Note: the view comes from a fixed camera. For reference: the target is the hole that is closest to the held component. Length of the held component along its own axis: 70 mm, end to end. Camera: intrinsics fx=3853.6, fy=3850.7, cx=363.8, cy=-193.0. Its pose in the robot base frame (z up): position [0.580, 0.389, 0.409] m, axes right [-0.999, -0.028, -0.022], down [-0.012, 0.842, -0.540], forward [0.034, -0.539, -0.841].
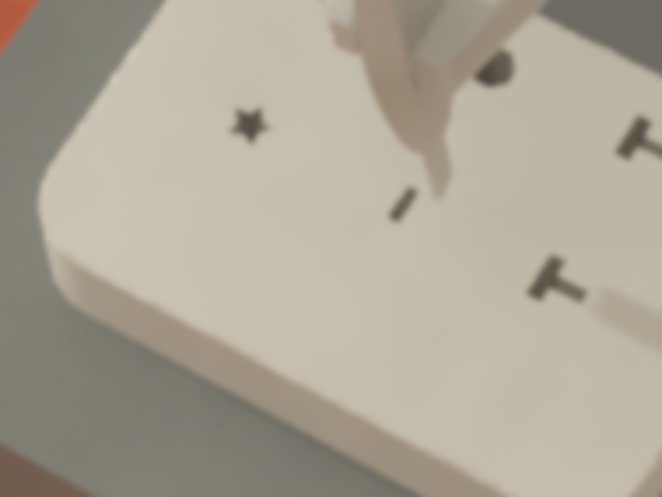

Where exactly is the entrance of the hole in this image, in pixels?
(403, 203)

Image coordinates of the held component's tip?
(443, 185)

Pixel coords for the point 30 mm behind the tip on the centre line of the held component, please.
(405, 38)

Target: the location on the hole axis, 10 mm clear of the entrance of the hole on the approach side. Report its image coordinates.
(402, 160)

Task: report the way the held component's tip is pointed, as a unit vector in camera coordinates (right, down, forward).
[0.14, 0.56, 0.82]

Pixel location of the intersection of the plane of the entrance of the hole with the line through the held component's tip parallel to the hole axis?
(444, 224)

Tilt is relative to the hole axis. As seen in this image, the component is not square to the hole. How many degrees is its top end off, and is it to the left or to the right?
7 degrees, to the left

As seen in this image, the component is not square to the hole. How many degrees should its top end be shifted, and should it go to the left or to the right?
7 degrees, to the right

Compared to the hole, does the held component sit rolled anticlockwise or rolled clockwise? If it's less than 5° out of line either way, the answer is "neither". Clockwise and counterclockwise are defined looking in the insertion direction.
anticlockwise

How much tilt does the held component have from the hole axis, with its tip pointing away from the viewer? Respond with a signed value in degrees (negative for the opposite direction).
-2

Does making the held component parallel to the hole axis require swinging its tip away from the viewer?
yes

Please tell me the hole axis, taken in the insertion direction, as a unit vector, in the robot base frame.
[0.00, 0.00, -1.00]

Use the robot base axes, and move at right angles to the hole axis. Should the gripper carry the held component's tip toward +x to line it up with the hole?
yes

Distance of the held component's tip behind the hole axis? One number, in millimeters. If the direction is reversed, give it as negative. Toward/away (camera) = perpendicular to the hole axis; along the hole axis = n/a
-2

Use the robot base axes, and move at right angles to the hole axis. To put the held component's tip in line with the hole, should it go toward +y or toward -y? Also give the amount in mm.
-y, 2 mm

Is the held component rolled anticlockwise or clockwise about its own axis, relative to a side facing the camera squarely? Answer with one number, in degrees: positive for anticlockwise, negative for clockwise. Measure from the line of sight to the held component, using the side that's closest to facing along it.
-33
